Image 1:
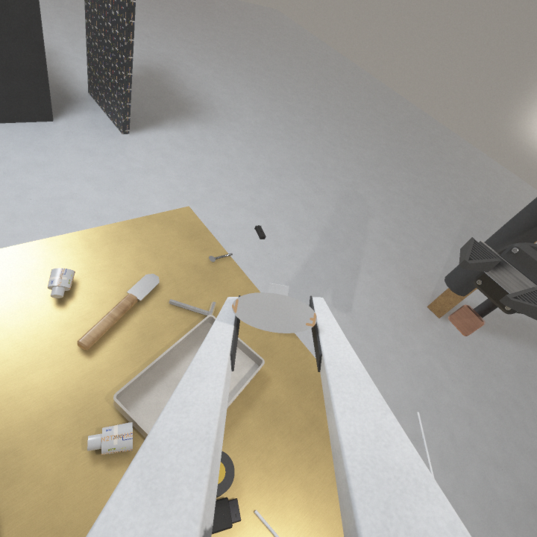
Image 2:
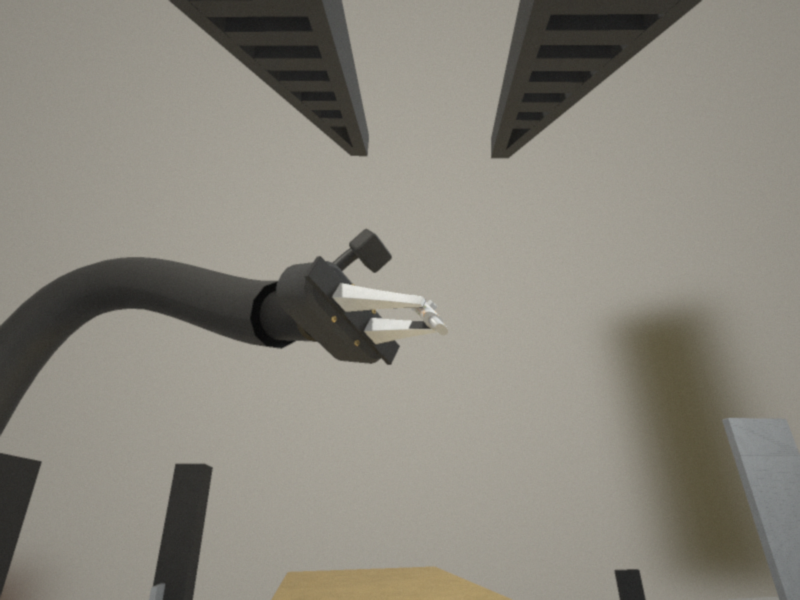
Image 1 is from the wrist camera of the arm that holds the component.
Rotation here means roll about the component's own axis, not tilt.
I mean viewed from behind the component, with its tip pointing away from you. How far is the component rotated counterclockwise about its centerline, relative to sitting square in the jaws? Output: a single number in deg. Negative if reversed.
-9
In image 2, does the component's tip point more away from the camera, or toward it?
toward
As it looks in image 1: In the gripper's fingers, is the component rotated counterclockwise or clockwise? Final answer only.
clockwise
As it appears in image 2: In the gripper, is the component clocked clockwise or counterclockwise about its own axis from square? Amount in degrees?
9° counterclockwise
